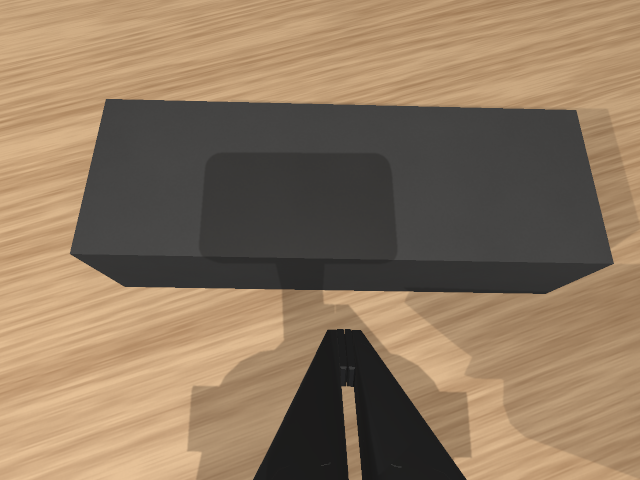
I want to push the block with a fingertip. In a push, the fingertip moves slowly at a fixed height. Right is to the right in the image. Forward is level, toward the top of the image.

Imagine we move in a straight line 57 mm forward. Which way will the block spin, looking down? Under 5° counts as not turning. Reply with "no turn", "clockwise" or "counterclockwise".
no turn
